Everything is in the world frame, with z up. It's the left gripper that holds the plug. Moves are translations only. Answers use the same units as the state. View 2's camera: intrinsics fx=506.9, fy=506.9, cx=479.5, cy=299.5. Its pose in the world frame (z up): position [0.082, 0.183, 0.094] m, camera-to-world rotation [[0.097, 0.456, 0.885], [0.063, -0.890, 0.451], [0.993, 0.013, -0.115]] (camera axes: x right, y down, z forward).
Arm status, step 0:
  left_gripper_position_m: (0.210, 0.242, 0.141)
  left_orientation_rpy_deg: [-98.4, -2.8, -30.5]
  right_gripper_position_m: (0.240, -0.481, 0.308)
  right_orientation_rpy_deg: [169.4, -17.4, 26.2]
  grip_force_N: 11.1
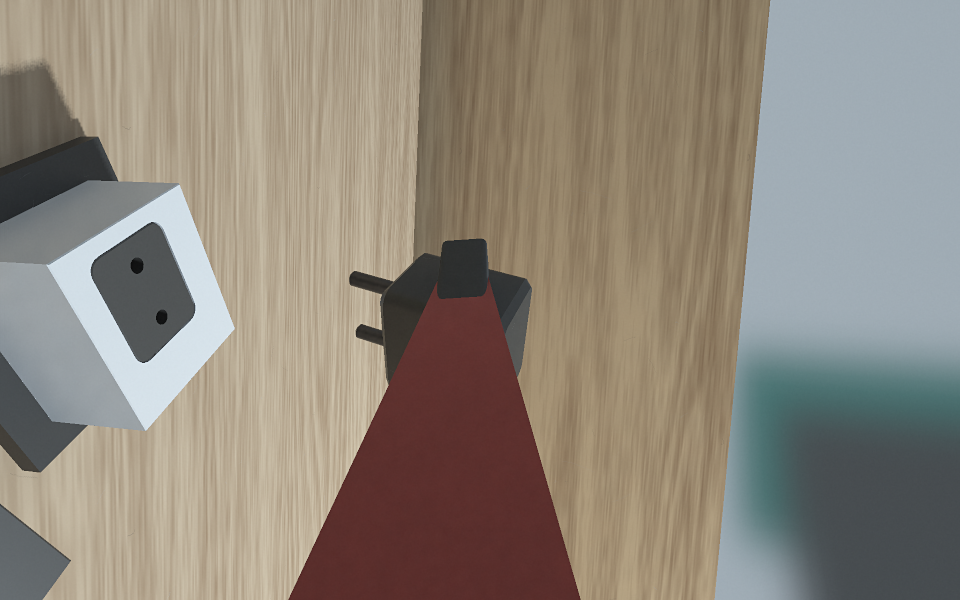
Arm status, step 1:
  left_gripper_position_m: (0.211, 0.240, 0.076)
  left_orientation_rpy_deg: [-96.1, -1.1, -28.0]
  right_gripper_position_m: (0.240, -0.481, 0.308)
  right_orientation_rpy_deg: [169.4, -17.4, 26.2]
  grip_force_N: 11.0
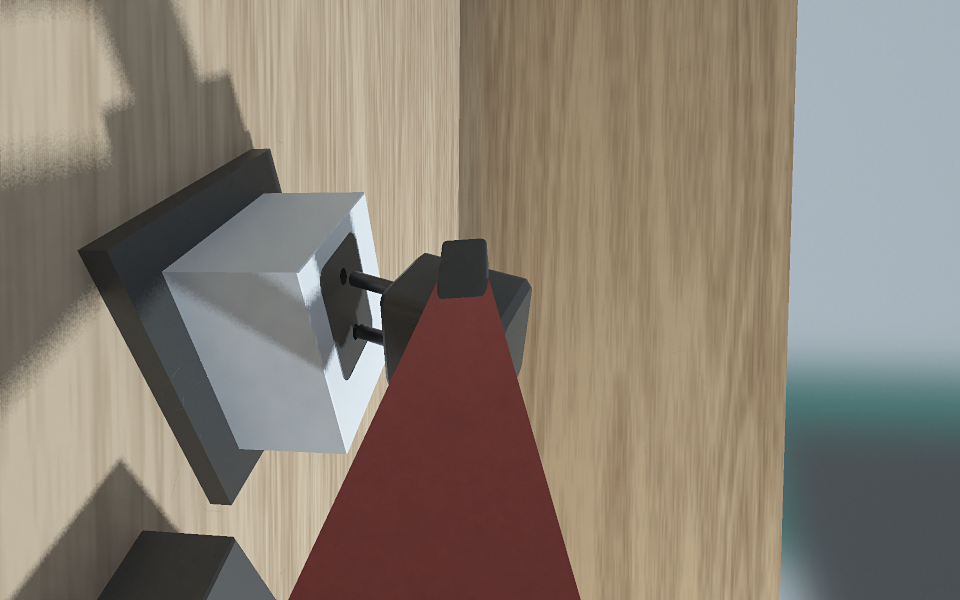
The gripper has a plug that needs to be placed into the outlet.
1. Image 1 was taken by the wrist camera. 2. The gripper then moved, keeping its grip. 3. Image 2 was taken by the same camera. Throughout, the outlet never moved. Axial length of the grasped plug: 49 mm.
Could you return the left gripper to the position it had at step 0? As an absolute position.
(0.210, 0.242, 0.141)

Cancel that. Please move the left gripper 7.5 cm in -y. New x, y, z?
(0.211, 0.165, 0.076)
